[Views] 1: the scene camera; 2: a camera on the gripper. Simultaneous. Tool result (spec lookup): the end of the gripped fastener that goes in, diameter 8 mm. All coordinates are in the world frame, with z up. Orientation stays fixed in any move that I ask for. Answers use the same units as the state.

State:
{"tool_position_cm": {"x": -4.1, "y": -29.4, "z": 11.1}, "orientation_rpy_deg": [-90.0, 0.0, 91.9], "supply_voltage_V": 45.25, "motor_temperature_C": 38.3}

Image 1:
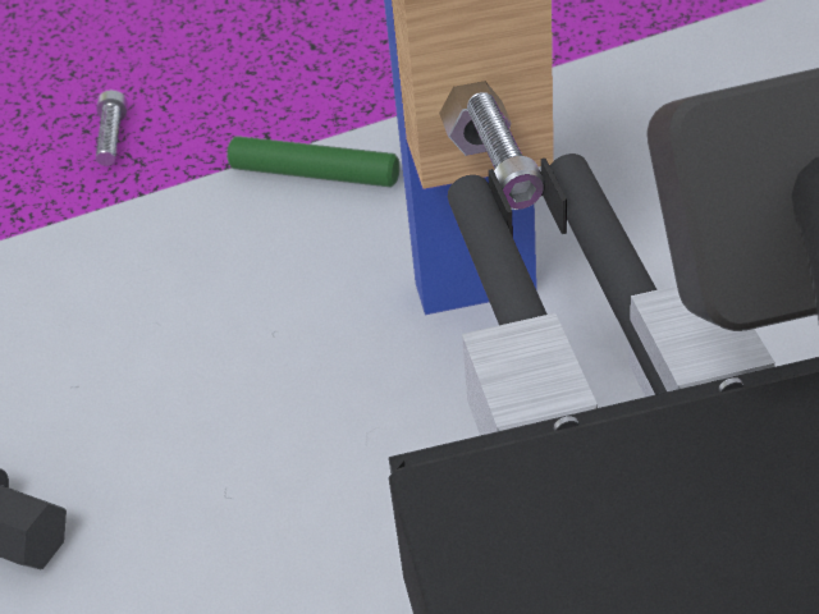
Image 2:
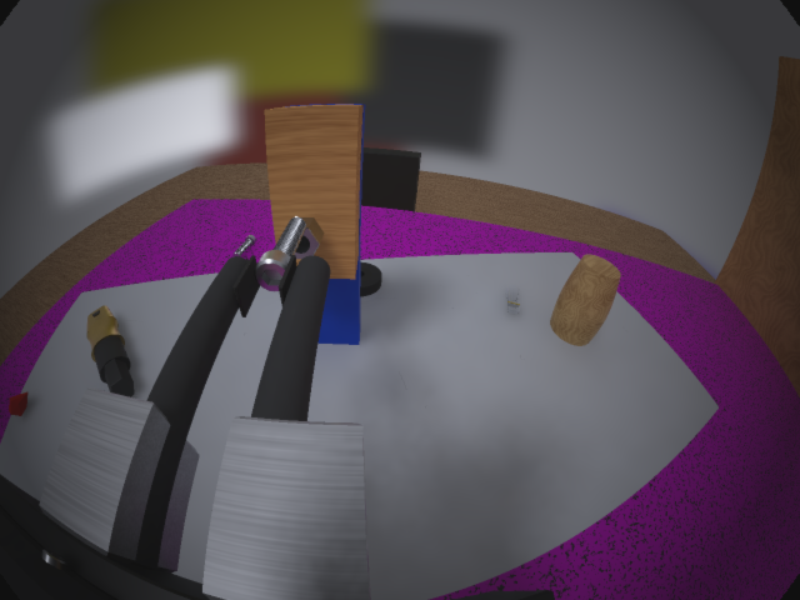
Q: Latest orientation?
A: [-90.0, 0.0, 91.9]
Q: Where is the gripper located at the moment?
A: {"x": -4.1, "y": -29.4, "z": 11.1}
